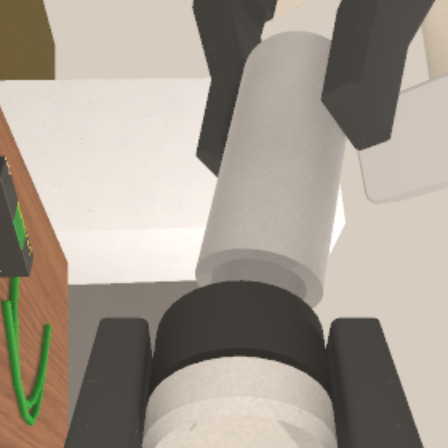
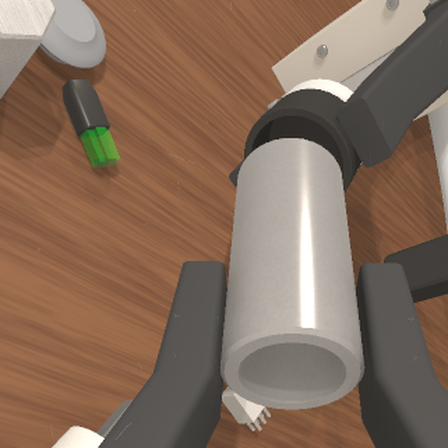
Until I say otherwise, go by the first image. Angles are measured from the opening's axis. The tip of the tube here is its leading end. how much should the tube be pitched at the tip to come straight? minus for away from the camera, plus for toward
+19°

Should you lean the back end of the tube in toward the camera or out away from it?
away

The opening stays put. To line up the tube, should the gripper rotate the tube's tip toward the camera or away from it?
Rotate the tip 19° toward the camera.

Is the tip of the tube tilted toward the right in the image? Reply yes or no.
no

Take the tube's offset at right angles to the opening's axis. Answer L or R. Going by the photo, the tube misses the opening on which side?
R
